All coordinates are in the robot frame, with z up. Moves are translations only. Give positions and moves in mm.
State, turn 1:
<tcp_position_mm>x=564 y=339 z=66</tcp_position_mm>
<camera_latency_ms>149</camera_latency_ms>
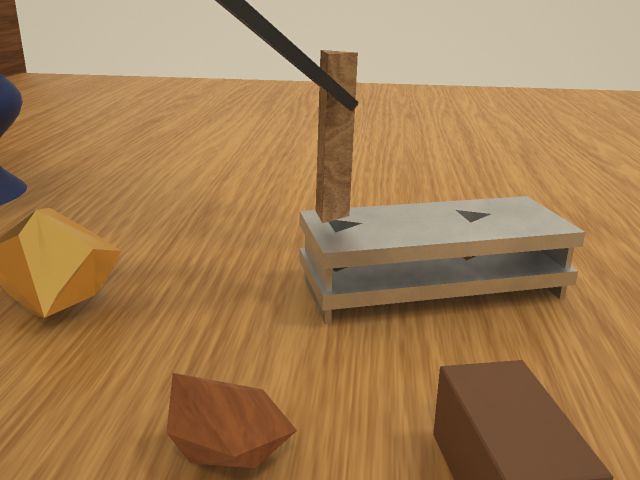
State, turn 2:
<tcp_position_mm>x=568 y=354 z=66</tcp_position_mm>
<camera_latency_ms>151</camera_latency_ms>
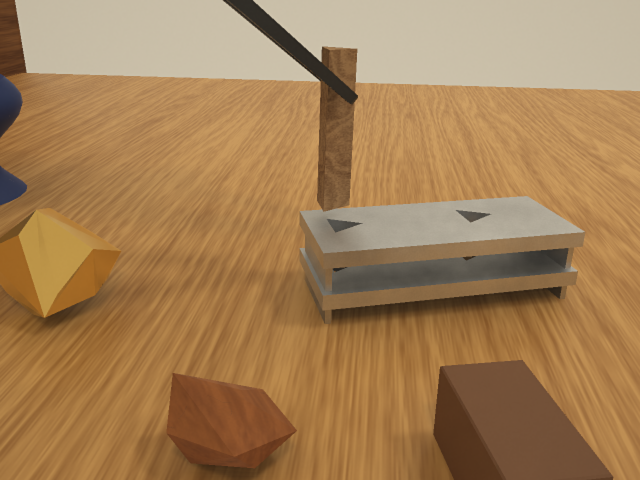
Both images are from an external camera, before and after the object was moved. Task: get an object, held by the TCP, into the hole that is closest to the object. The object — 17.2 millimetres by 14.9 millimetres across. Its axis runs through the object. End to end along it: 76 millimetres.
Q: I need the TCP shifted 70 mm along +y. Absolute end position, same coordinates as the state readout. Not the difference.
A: x=568 y=424 z=66
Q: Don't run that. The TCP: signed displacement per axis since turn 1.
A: x=4 y=15 z=0
